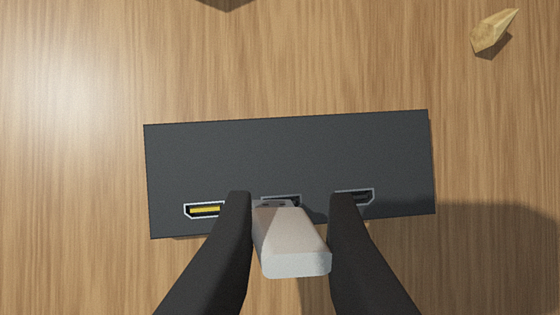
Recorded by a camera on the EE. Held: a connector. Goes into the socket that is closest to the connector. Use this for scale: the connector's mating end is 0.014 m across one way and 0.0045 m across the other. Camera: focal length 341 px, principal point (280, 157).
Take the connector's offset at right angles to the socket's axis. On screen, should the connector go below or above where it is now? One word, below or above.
below
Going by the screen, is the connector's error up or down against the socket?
The error is up on the screen.
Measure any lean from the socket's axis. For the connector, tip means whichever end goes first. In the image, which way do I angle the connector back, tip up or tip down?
Tip down
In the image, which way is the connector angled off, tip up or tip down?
Tip up
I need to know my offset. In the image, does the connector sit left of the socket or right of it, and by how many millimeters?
Left of it, 5.0 mm
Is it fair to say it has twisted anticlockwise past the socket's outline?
No
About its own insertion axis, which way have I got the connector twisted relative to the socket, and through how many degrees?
Clockwise, through 6 degrees.
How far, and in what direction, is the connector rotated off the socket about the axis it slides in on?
6 degrees clockwise
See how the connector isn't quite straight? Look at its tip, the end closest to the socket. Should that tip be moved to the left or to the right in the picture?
Right
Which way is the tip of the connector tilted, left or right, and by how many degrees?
Left, 8 degrees
